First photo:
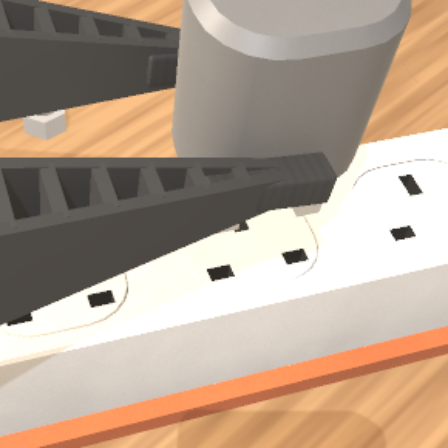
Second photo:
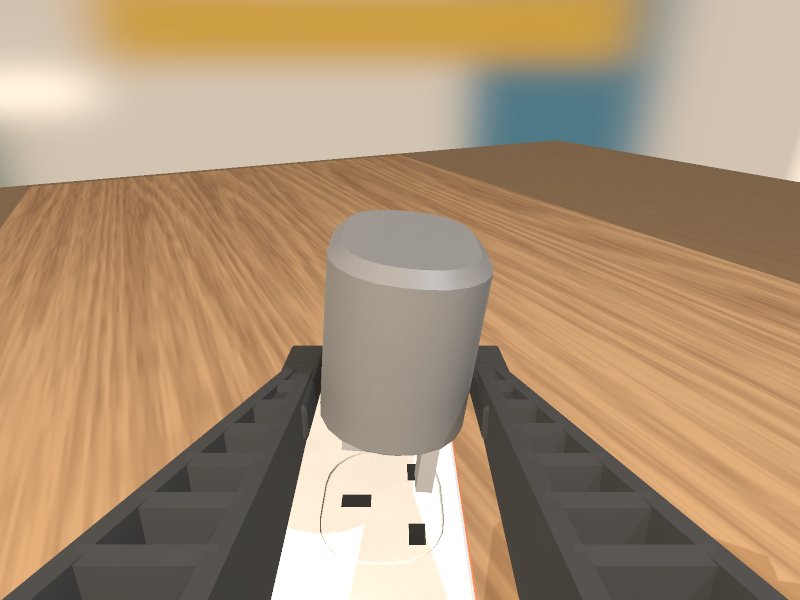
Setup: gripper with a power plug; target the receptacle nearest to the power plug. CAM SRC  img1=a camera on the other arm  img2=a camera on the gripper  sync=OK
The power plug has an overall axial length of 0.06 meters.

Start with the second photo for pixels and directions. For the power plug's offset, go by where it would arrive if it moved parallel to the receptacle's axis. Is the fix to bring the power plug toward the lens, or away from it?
Away from the lens, 1.4 mm.

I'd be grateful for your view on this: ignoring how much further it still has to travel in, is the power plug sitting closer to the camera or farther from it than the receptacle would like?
closer

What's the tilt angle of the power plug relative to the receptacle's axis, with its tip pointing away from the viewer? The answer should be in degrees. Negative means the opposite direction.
0.2

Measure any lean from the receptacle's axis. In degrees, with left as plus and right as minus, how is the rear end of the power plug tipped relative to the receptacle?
-5.8°

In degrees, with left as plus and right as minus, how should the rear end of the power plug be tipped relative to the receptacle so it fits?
+5.8°

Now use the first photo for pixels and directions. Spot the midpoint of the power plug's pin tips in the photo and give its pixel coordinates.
(252, 189)

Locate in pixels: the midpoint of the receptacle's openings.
(246, 239)

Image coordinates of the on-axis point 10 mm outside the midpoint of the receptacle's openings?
(250, 214)

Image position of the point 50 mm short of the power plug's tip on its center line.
(291, 23)

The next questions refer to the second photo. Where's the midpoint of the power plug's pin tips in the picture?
(385, 449)

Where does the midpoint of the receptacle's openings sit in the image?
(382, 500)

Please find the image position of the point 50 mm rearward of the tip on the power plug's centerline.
(405, 277)

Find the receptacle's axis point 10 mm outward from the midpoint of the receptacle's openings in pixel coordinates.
(382, 474)

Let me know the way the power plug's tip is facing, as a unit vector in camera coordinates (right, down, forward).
[-0.10, 0.90, 0.43]

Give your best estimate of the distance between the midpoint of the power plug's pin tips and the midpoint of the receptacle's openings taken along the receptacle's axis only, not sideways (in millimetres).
20.5 mm

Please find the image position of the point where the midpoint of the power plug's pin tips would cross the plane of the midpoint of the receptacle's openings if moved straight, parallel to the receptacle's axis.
(385, 504)

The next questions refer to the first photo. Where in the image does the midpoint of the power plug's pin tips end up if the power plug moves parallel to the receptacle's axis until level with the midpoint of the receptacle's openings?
(243, 242)

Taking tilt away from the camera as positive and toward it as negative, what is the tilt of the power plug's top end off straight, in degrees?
-5.1°

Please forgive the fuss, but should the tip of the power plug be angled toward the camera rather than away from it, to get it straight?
Yes
